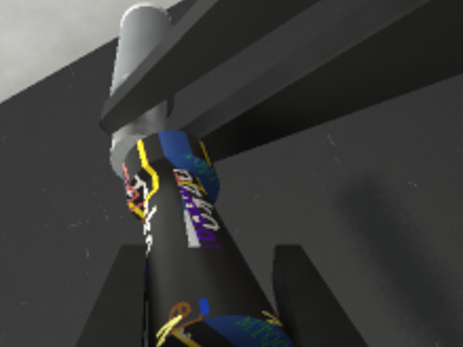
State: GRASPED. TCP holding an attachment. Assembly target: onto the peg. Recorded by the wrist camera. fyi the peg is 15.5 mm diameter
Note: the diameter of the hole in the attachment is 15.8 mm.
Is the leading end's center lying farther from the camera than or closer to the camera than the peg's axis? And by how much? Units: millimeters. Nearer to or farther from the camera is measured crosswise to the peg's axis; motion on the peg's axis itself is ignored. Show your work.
Leading end at [166, 166], peg at [138, 159]
Gap along the axis ≈ 9.7 mm
Pushed straight on, it lands at [166, 148]
Its miss has a component of 11.6 px closer to the camera
Scale that way ≈ 3.15 px/mm
Offset = 11.6 / 3.15 = 3.7 mm
=> 3.7 mm closer
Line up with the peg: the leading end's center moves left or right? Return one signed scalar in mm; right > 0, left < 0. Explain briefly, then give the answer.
Leading end at [166, 166], peg at [138, 159]
Gap along the axis ≈ 9.7 mm
Pushed straight on, it lands at [166, 148]
Its miss has a component of 27.5 px right
Scale that way ≈ 3.64 px/mm
Offset = 27.5 / 3.64 = 7.6 mm
=> -7.6
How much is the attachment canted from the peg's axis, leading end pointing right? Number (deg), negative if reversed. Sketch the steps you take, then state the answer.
Leading end at [166, 166]
50 mm back along its center line: [208, 314]
If it were straight, that would be at [167, 299]
The difference has a component of 43.0 px right
At about 5.0 px/mm, that's 43.0 / 5.0 = 8.6 mm
Its back end leans asin(8.6 / 50) = 10° that way, so its leading end points left
=> -10
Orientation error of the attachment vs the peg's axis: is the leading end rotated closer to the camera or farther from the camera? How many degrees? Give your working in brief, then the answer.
Leading end at [166, 166]
50 mm back along its center line: [208, 314]
If it were straight, that would be at [167, 299]
The difference has a component of 17.7 px farther from the camera
At about 3.86 px/mm, that's 17.7 / 3.86 = 4.6 mm
Its back end leans asin(4.6 / 50) = 5° that way, so its leading end points closer to the camera
=> 5° closer
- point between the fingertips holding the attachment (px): [210, 261]
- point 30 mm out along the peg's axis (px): [134, 224]
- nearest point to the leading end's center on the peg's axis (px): [137, 178]
